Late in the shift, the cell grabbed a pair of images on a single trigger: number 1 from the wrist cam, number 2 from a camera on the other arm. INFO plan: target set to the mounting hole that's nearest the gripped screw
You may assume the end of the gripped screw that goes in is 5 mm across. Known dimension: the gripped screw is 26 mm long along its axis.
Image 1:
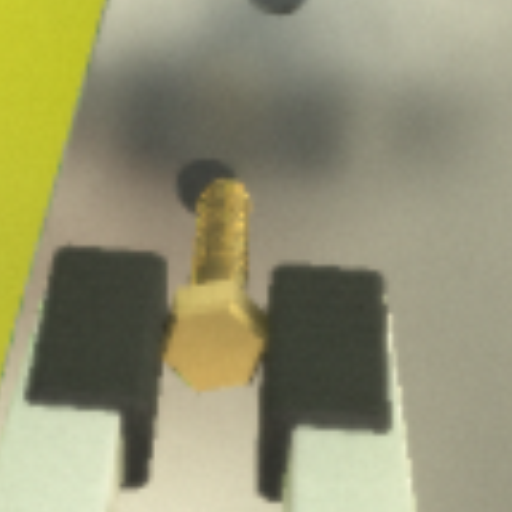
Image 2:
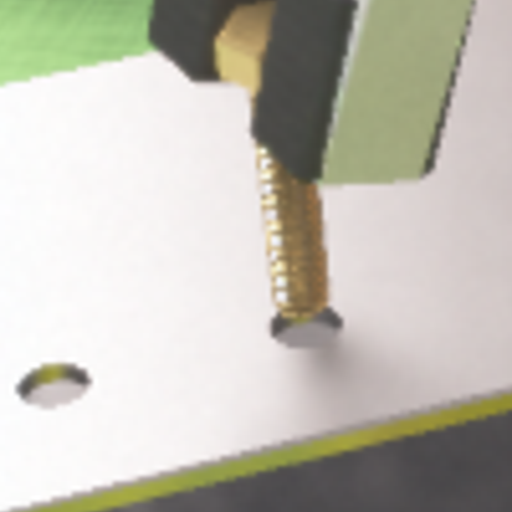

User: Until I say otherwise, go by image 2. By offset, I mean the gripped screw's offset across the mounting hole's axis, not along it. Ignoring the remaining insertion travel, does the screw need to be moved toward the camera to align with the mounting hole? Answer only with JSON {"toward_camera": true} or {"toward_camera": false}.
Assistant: {"toward_camera": true}
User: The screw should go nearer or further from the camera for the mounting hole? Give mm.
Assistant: Nearer, 2 mm.
